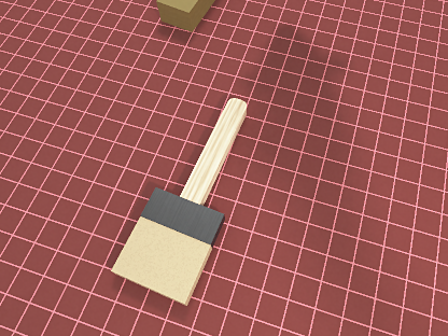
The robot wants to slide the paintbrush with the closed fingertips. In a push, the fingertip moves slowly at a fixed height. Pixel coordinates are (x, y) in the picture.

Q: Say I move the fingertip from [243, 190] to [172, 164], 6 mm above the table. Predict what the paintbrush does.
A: It slides, and turns counterclockwise by about 30° (seen from above).
